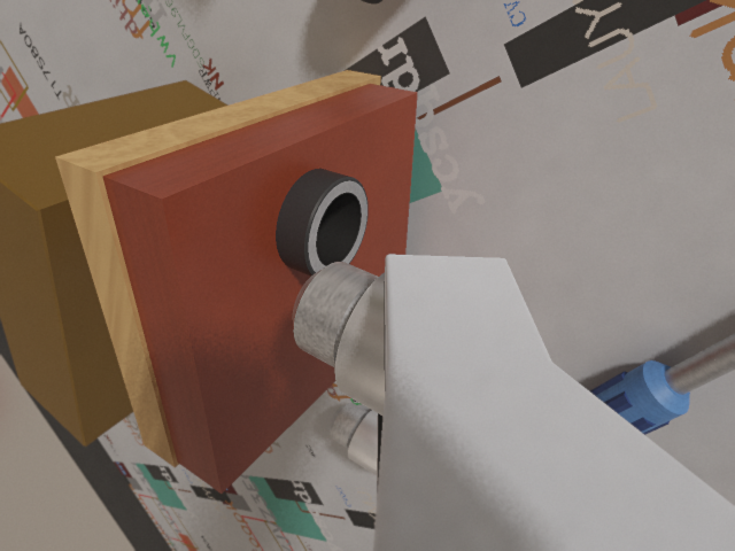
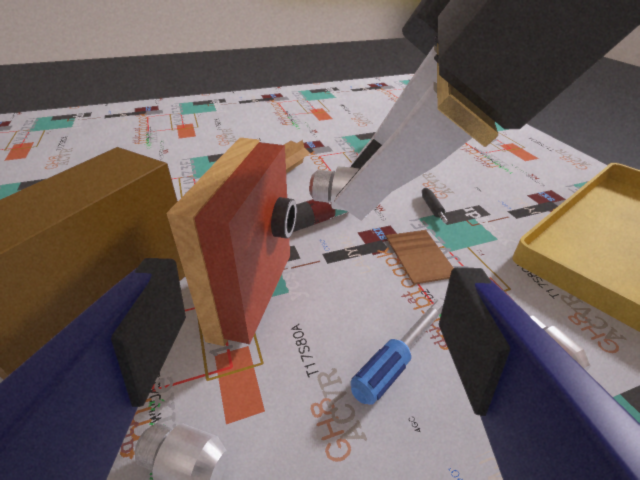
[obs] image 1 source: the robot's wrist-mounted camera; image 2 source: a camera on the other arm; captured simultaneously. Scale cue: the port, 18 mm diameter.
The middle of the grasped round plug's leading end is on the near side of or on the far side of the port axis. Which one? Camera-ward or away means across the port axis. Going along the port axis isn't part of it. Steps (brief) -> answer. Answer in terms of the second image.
The second image: leading end at x=312, y=184, port at x=290, y=218
The first image: leading end at x=314, y=301, port at x=339, y=230
Let g be the gap along the axis, d the offset away from the second image's camera, and s the offset downward in the second image
s ≈ -21.9 mm
In the second image it looks 9.0 mm out along the axis: 0.97 g + 0.25 d + 0.01 s = 9.0
In the first image it looks 14.0 mm across the axis (down is positive): -1.0 d + 0.02 s = 14.0
Solving: g = 13.2 mm, d = -14.4 mm
Final answer: Near side
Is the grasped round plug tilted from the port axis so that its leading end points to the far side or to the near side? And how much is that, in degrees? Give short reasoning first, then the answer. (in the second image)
If it were straight, the grasped round plug would be seen about 78° from end-on
It's seen about 76° from end-on
Its back end leans 78 - 76 = 2° to the near side, so its leading end points to the far side
Final answer: 2° to the far side
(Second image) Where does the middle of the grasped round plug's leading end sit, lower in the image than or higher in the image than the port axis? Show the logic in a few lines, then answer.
Leading end at x=312, y=184, port at x=290, y=218
Gap along the axis ≈ 13.3 mm
Pushed straight in, it lands at x=289, y=181
Its miss has a component of 36.9 px toward the top of the picture
Scale that way ≈ 1.68 px/mm
Offset = 36.9 / 1.68 = 22.0 mm
Final answer: Higher
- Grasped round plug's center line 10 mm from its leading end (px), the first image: x=358, y=322
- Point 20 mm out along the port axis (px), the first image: x=415, y=256
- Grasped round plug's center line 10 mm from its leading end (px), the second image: x=329, y=186
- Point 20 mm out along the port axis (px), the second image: x=322, y=223
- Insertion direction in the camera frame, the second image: [-0.97, -0.16, 0.17]
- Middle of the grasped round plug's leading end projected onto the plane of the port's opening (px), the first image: x=261, y=278
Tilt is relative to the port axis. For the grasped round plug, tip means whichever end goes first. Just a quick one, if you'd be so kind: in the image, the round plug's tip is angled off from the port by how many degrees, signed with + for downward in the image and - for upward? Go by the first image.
-2°
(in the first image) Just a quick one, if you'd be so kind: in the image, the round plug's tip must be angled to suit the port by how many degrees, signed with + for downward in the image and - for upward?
+2°
